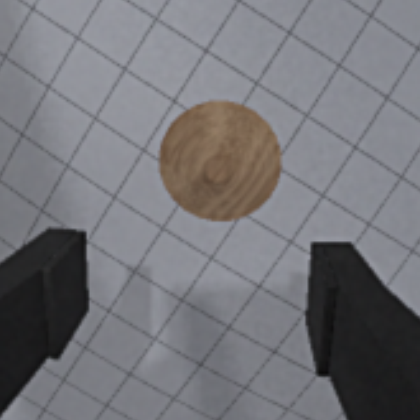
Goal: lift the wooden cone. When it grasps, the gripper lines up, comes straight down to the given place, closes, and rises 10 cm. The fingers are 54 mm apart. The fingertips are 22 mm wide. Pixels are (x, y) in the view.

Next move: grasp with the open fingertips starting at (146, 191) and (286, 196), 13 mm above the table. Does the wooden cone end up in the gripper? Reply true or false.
false
